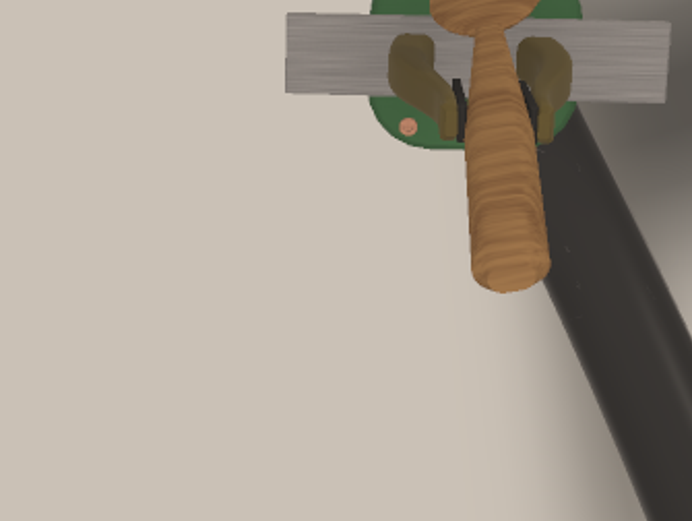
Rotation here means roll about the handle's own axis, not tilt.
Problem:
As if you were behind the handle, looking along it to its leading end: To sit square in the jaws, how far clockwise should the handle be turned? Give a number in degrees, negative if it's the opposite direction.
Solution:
-14

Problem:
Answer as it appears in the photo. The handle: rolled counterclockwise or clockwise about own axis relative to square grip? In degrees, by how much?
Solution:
counterclockwise, 14 degrees

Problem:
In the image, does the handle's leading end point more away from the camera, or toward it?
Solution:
toward
